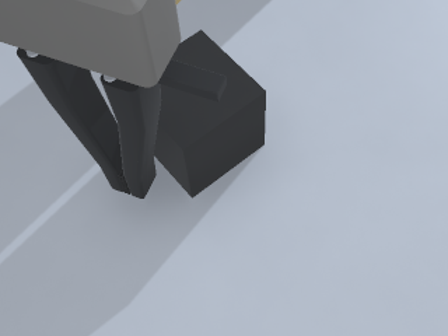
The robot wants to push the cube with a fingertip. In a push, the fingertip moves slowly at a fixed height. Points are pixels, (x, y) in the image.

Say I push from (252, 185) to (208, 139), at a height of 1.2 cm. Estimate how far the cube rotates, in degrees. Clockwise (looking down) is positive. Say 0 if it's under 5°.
0
